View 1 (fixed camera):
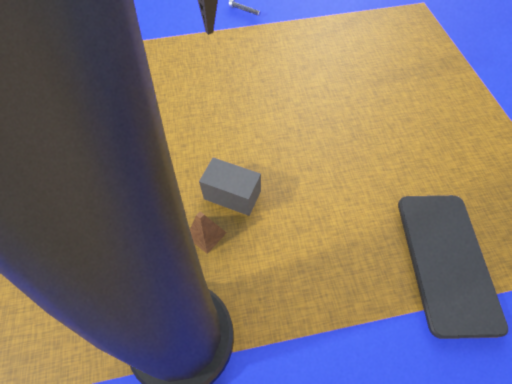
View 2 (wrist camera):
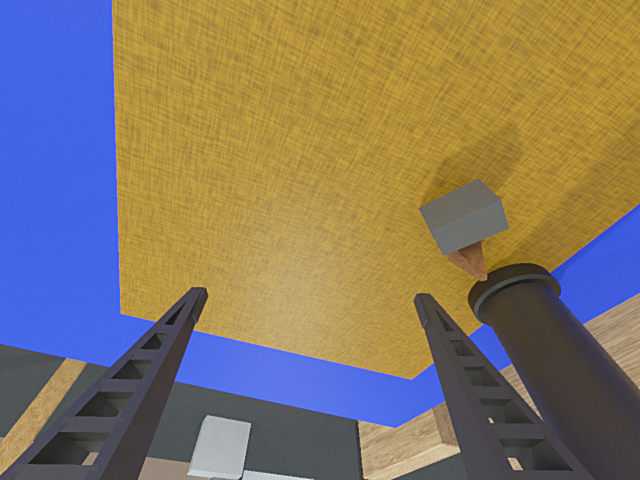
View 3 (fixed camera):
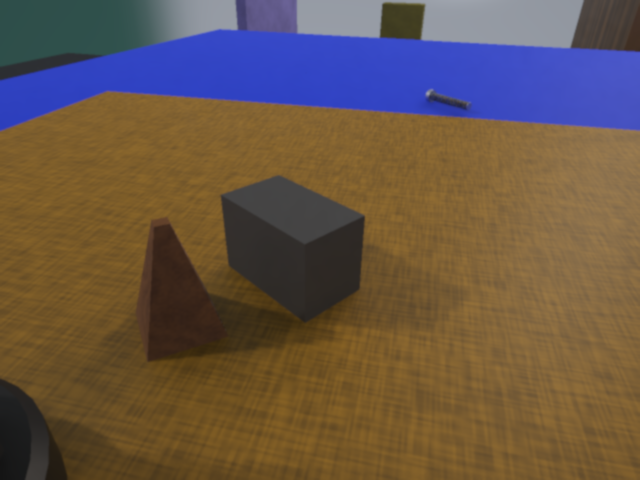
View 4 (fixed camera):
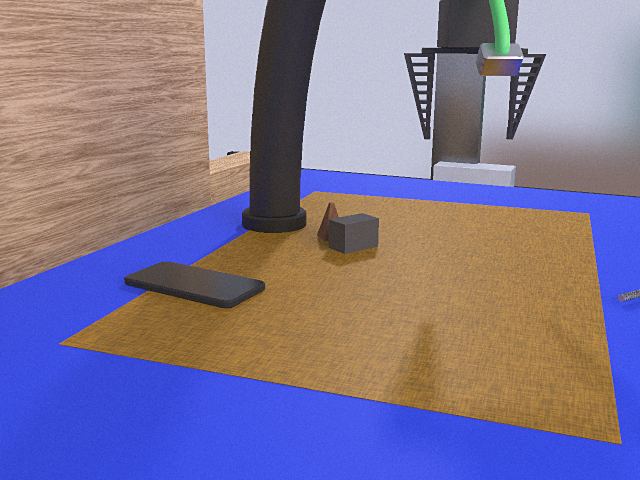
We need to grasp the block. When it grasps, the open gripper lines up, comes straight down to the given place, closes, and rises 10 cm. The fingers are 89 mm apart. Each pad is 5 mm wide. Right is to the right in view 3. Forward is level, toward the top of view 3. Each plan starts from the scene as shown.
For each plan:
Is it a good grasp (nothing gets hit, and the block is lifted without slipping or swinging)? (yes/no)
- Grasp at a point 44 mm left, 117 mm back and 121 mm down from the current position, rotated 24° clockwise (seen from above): no
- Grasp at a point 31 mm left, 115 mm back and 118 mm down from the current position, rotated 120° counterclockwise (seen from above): yes
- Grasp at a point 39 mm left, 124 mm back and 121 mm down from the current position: no
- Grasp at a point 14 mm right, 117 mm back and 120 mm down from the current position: no
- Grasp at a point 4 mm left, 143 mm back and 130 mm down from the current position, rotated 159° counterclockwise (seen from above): yes
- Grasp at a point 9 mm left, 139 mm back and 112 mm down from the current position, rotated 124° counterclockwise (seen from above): yes
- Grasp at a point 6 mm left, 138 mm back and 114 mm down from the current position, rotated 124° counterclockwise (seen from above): yes
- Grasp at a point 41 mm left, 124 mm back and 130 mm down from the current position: no
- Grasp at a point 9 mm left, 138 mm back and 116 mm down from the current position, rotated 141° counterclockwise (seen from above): yes
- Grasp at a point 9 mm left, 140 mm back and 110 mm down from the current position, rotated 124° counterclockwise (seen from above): yes
